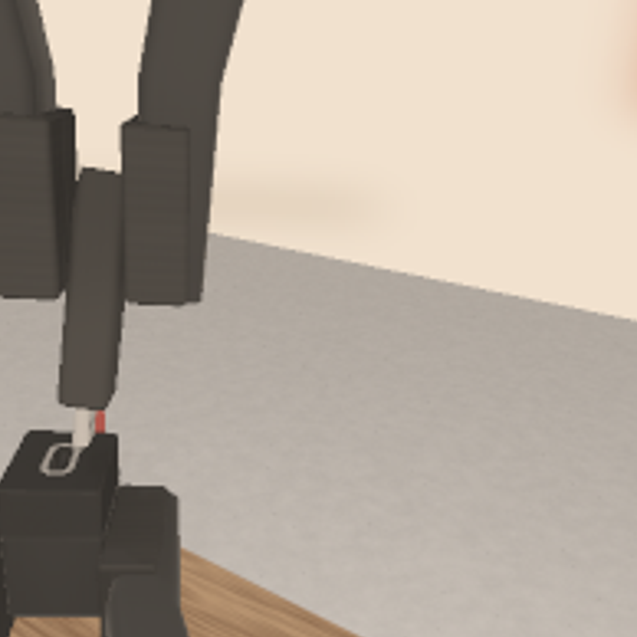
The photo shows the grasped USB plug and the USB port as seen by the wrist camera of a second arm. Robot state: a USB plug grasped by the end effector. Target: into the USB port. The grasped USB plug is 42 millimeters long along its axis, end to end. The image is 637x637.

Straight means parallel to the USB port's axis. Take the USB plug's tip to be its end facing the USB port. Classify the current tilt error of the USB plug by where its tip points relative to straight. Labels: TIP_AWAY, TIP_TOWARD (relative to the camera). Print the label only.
TIP_TOWARD
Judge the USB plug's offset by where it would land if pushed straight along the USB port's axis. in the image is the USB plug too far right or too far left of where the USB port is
too far right
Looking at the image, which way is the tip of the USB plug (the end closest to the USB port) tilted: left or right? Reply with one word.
left
